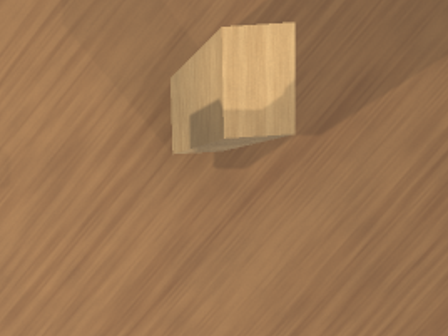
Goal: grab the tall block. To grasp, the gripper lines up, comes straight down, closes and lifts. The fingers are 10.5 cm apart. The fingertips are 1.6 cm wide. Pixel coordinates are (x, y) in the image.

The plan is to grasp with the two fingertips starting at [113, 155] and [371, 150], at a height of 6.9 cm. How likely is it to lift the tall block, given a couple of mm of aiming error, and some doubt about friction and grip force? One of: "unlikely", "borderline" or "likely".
likely
